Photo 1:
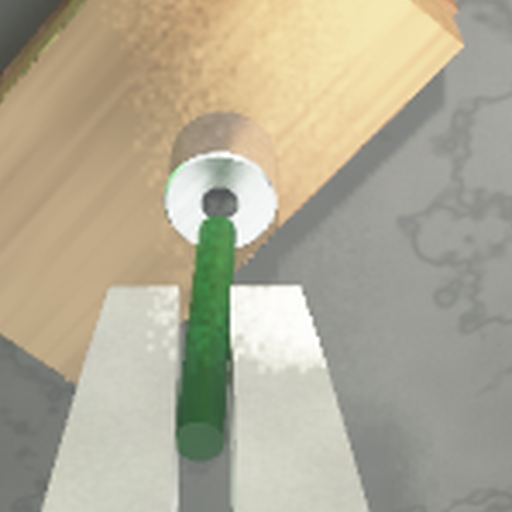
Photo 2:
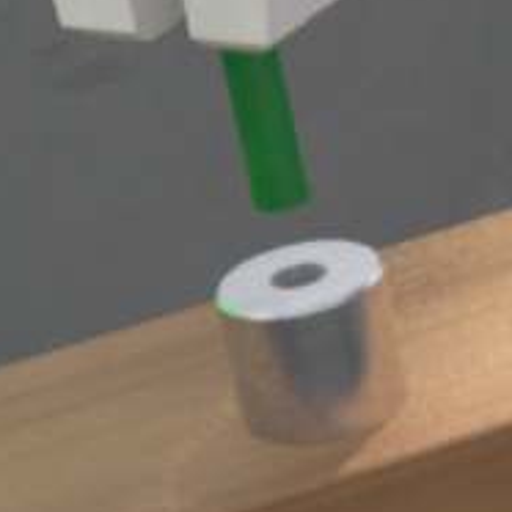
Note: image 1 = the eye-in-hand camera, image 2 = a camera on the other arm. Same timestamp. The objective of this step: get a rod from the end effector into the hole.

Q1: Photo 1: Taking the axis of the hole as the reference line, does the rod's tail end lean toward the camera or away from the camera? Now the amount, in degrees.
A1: 0°
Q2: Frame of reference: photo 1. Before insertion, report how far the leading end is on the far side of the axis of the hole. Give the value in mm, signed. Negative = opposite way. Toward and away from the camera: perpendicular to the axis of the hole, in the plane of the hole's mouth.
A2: -0.1
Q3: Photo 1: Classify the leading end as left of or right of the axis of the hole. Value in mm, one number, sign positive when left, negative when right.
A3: 0.0
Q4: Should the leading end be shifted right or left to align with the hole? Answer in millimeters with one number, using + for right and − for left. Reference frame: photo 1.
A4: 0.0
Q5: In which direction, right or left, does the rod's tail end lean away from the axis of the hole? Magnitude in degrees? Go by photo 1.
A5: 0°
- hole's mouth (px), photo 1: (219, 204)
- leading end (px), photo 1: (217, 232)
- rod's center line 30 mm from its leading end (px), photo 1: (202, 397)
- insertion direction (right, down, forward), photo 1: [0.03, -0.41, 0.91]
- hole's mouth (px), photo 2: (298, 275)
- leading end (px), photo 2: (282, 200)
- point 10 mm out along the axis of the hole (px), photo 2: (274, 165)
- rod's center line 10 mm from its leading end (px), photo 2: (257, 87)
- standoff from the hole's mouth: 6.8 mm
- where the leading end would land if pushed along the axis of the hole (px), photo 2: (298, 275)
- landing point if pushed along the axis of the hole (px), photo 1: (219, 203)
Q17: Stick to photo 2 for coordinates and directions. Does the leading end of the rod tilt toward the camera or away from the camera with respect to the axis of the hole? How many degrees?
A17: 0°
